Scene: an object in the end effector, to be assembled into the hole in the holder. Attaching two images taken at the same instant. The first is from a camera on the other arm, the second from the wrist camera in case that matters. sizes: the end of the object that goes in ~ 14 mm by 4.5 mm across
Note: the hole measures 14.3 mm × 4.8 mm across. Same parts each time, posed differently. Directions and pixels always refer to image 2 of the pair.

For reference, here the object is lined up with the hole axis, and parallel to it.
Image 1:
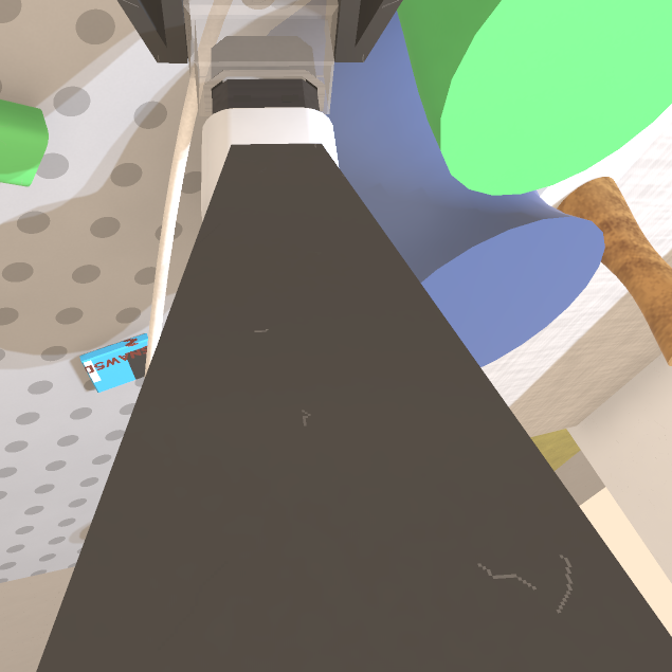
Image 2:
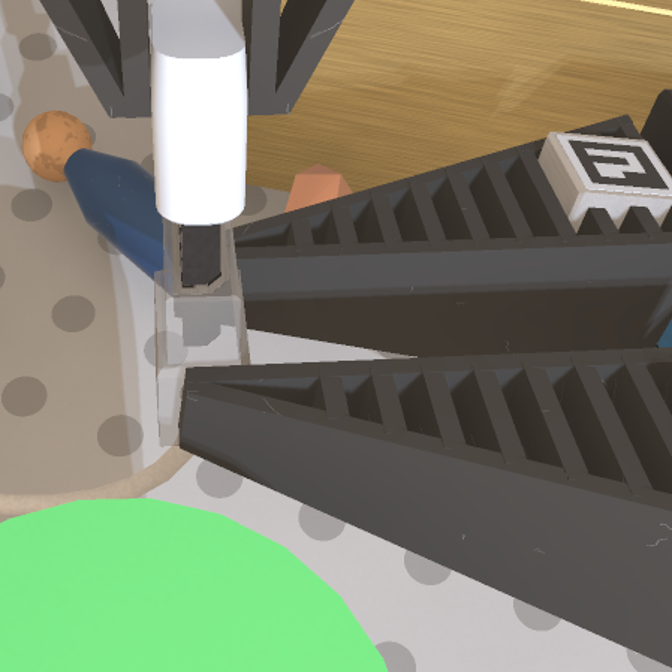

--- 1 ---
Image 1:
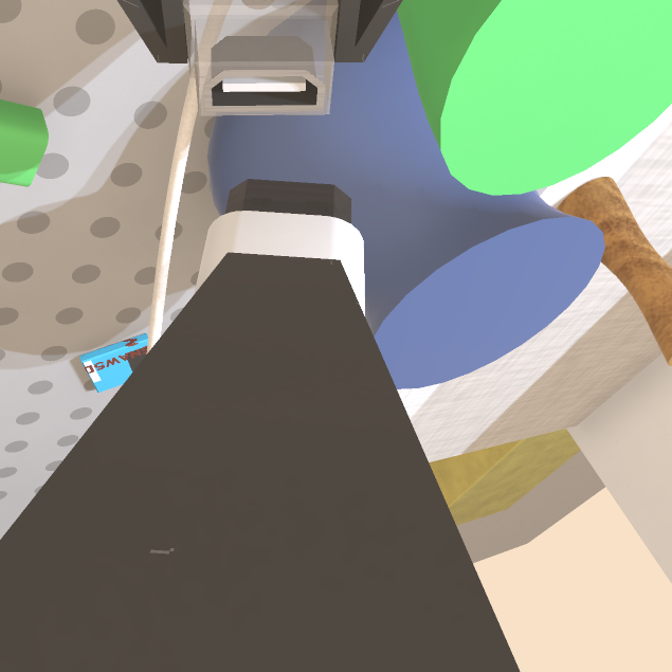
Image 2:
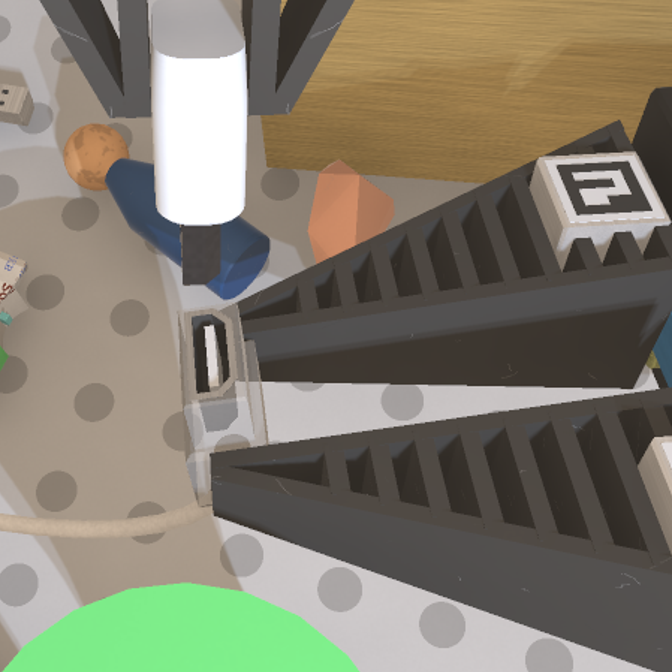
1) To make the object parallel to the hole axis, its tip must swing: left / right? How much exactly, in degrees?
Right, 9 degrees
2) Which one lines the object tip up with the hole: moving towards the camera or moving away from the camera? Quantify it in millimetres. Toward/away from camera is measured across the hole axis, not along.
Away, 2 mm
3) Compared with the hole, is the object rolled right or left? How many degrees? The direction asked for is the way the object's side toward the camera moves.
0 degrees
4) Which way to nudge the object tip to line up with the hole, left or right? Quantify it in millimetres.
Left, 1 mm
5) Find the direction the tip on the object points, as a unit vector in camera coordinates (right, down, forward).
[-0.01, 0.70, 0.71]
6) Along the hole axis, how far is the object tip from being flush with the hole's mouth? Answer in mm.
21 mm

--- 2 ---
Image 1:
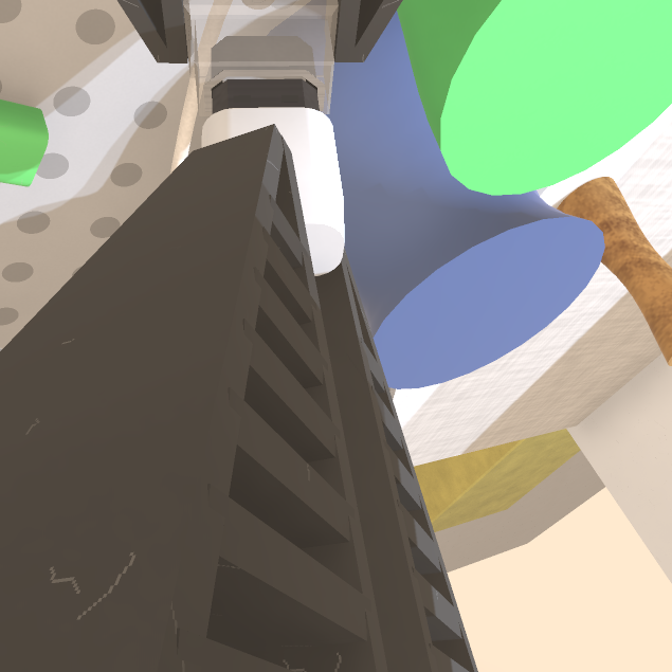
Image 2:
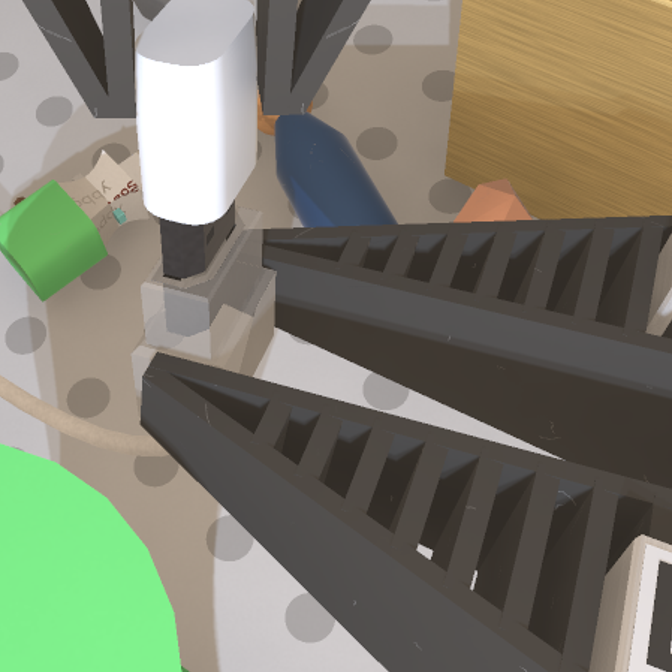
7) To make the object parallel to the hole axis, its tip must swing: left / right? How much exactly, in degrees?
0 degrees
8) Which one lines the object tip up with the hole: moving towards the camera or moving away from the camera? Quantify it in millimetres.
0 mm
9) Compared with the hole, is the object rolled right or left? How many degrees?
0 degrees
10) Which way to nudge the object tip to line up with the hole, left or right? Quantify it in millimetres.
0 mm
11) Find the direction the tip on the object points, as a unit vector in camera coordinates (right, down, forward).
[0.01, 0.66, 0.75]
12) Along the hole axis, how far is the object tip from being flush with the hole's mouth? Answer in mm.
0 mm

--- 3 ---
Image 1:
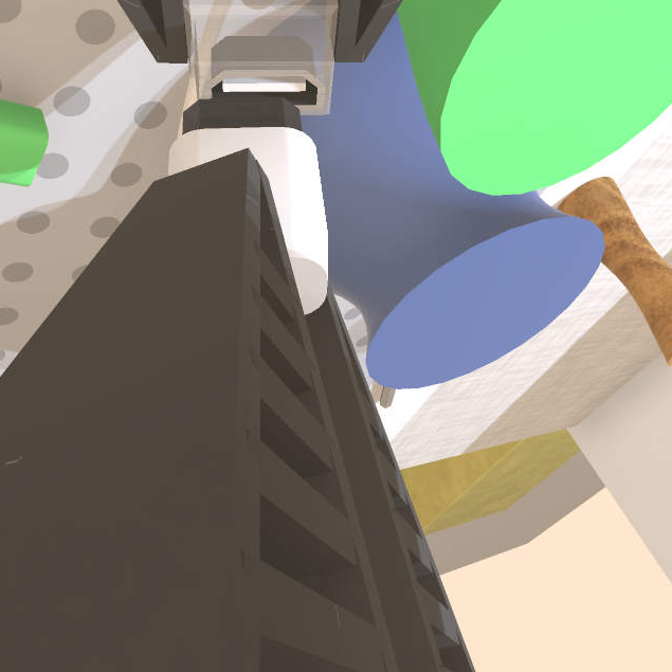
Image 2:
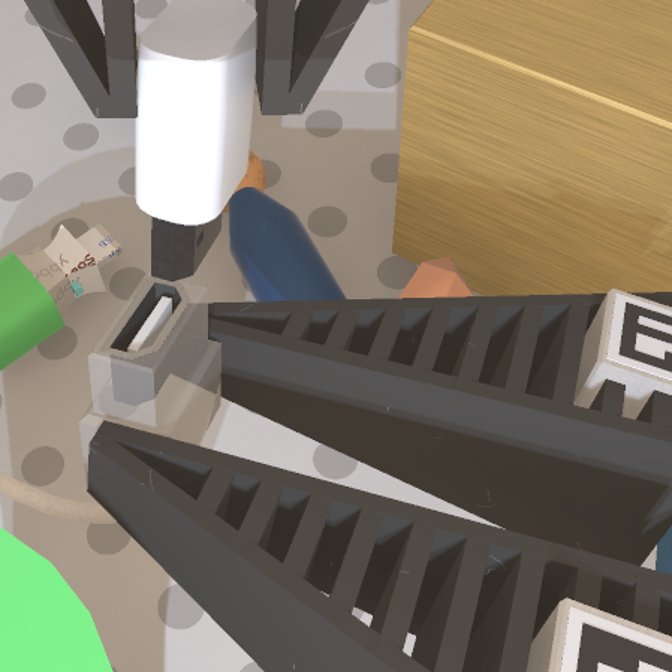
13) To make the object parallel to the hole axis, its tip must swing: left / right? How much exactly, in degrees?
Right, 3 degrees
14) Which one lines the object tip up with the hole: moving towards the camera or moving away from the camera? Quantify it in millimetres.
Towards, 1 mm
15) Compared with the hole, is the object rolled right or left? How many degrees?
Right, 1 degree
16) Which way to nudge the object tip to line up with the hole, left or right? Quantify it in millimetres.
Left, 5 mm
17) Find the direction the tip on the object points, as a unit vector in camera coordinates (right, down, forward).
[-0.07, 0.70, 0.72]
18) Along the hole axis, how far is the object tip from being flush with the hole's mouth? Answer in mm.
10 mm
